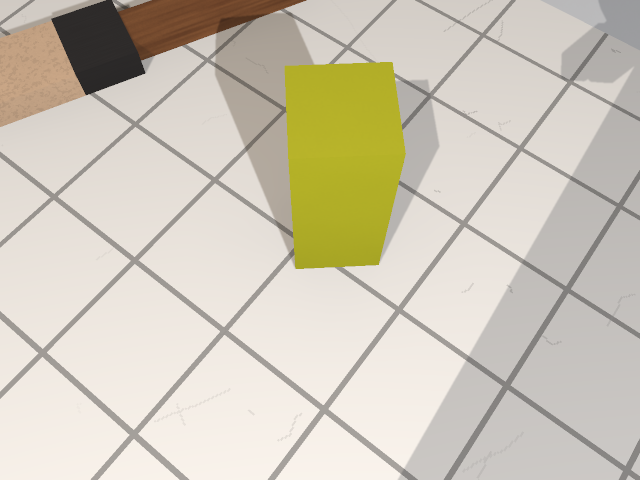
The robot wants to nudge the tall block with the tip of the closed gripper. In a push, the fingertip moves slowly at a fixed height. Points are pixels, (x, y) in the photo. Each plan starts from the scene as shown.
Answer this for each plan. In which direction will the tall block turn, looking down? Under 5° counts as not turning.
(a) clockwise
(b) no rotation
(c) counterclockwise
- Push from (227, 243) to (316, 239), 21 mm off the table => c
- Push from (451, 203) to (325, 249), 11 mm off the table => a
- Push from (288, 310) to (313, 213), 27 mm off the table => a
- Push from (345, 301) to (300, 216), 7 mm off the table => a
